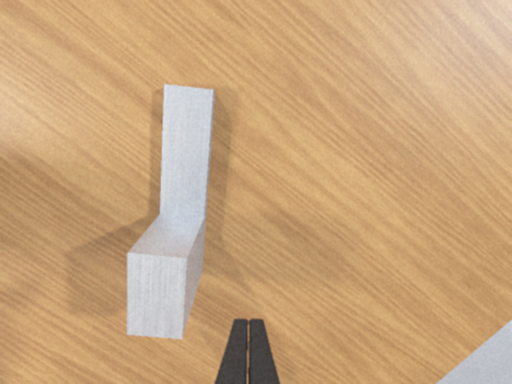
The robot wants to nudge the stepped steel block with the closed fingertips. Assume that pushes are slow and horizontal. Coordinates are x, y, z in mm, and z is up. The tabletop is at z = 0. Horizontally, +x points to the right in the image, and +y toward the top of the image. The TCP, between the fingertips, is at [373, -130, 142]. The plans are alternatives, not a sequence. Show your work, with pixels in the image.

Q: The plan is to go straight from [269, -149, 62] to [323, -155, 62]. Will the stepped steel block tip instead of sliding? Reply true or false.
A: Center of mass: [175, 238]
Path: [39, 257] to [149, 267]
The push is 62 mm up, and the edge of the base is 14 mm past the center of mass.
Tipping takes table friction over about 0.2, and most tables have more.
Answer: true

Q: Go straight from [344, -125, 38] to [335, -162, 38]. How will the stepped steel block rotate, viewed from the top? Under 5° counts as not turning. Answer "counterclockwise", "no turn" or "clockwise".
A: Center of mass: [175, 238]
Path: [196, 196] to [184, 256]
Looking along the push, its line passes 8 mm left of the center of mass.
Pushing on the left turns it clockwise.
Answer: clockwise
